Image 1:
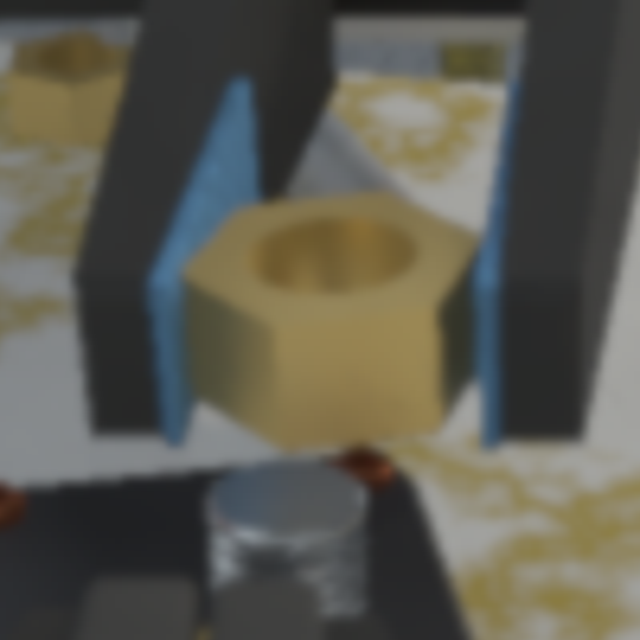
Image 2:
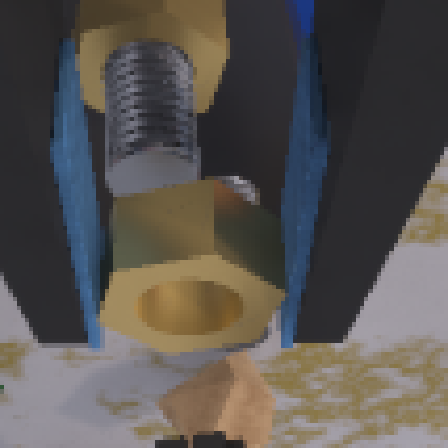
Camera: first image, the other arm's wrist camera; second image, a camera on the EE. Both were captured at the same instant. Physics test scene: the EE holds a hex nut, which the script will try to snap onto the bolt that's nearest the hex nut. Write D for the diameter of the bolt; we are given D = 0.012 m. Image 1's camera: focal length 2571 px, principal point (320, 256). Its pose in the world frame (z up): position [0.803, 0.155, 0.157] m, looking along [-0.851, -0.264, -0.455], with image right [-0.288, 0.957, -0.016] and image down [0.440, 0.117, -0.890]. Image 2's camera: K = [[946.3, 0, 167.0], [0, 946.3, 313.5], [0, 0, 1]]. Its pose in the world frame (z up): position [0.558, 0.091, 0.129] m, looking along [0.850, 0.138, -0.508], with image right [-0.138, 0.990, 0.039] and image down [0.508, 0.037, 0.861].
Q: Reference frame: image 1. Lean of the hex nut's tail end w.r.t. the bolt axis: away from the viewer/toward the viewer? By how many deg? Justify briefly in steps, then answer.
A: If it were straight, the hex nut would be seen about 60° from end-on
It's seen about 61° from end-on
Its tail end leans 61 - 60 = 1° away from the viewer, so its leading end points toward the viewer
Final answer: 1 deg away

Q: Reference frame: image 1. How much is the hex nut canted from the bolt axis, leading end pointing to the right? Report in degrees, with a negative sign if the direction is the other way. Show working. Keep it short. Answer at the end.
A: Leading end at (340, 380)
10 mm back along its center line: (332, 257)
If it were straight, that would be at (338, 257)
The difference has a component of 6.1 px to the left
At about 14.09 px/mm, that's 6.1 / 14.09 = 0.4 mm
Its tail end leans asin(0.4 / 10) = 2° that way, so its leading end points to the right
Final answer: 2
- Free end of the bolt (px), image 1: (285, 496)
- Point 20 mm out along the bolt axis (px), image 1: (279, 256)
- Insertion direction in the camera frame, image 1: [0.02, 0.89, 0.46]
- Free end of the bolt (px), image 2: (152, 179)
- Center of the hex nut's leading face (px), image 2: (188, 234)
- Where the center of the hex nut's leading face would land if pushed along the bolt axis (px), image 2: (185, 171)
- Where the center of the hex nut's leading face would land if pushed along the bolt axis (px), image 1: (342, 490)
